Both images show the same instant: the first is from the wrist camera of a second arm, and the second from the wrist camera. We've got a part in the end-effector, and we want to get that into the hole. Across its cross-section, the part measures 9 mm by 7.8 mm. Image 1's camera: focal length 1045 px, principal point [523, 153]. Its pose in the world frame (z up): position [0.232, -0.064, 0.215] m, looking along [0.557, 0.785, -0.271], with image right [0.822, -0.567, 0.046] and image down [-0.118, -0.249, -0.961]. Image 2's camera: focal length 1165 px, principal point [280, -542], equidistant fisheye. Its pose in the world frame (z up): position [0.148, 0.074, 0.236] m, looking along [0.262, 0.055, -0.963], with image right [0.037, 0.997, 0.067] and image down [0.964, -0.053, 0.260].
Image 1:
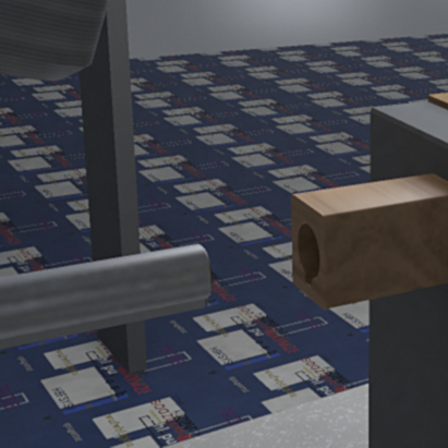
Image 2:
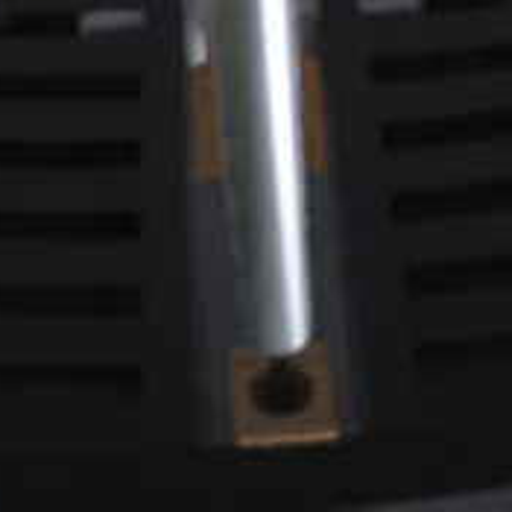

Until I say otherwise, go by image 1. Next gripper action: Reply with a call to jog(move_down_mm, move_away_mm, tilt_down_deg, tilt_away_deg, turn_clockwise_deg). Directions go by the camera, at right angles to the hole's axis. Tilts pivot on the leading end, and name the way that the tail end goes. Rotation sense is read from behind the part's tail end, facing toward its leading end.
jog(-0.1, -0.1, 0, 0, 0)
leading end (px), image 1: [204, 270]
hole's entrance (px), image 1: [307, 251]
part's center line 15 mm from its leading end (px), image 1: [92, 291]
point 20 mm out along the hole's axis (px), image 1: [173, 275]
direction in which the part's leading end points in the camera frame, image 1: [0.82, -0.12, 0.56]
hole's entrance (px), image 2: [281, 389]
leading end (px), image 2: [277, 329]
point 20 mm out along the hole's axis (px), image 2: [275, 312]
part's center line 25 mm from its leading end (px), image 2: [267, 209]
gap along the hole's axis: 16 mm
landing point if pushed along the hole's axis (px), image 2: [282, 388]
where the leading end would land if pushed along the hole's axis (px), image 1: [307, 252]
